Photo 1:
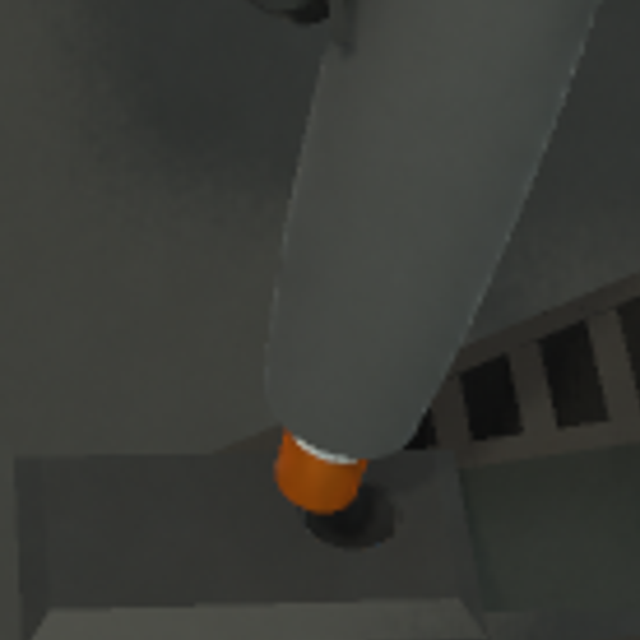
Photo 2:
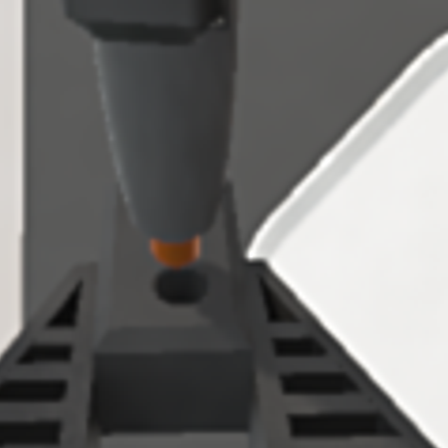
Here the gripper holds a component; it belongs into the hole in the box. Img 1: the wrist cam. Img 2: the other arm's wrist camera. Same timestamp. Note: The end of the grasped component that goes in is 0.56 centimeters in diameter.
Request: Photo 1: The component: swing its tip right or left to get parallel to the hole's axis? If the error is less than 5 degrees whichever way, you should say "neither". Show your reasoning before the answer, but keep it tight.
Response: Tip at (315, 482)
30 mm back along its center line: (436, 99)
If it were straight, that would be at (336, 80)
The difference has a component of 101.7 px right
At about 18.06 px/mm, that's 101.7 / 18.06 = 5.6 mm
Its rear end leans asin(5.6 / 30) = 11° that way, so its tip points left
Answer: right
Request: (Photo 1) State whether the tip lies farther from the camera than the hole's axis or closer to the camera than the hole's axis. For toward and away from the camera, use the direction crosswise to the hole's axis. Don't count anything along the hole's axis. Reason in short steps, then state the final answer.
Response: Photo 1: tip at (315, 482), hole at (350, 511)
Photo 2: tip at (176, 248), hole at (181, 284)
Let g be the gap along the axis, d the offset away from photo 1's camera, and s the offset to the right in photo 1
s ≈ -2.5 mm
In photo 1 it looks 1.7 mm out along the axis: 0.71 g + 0.7 d + 0.01 s = 1.7
In photo 2 it looks -0.6 mm across the axis (right is positive): 0.99 d - 0.13 s = -0.6
Solving: g = 3.4 mm, d = -0.9 mm
Answer: closer
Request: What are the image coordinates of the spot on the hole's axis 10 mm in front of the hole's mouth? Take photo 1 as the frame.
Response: (358, 399)
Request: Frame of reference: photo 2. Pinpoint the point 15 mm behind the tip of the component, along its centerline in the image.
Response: (171, 158)
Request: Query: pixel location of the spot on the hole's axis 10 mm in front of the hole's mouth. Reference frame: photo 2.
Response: (181, 217)
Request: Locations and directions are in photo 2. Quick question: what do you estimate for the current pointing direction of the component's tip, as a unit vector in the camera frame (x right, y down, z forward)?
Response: [0.03, 0.71, 0.71]
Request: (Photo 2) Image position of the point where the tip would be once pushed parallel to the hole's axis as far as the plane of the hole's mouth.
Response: (176, 269)
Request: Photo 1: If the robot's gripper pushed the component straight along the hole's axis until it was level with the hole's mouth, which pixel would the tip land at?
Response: (313, 518)
